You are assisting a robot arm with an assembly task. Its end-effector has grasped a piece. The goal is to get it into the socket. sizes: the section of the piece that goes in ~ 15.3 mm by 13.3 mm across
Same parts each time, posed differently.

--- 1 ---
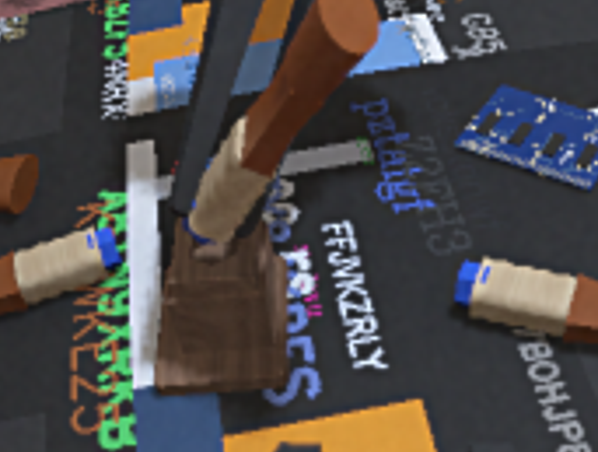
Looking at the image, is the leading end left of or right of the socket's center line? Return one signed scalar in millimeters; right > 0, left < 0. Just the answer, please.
-1

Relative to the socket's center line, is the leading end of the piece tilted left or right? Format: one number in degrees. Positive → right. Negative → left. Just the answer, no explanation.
-31

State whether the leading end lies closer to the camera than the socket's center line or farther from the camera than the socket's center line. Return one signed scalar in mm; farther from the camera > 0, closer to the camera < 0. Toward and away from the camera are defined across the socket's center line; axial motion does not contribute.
-6
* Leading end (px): (204, 225)

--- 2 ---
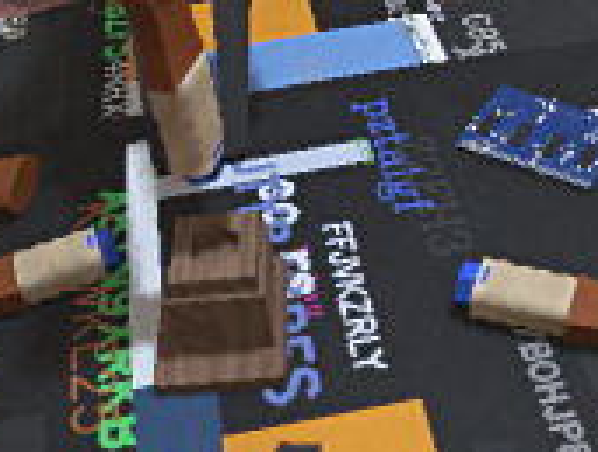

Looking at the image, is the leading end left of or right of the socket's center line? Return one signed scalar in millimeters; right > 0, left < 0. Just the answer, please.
+2

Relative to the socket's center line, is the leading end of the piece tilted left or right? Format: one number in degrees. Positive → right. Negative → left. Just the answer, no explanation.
+1

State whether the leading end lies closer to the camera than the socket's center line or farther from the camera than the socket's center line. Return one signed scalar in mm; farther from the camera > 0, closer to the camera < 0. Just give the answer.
+9
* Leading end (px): (202, 169)
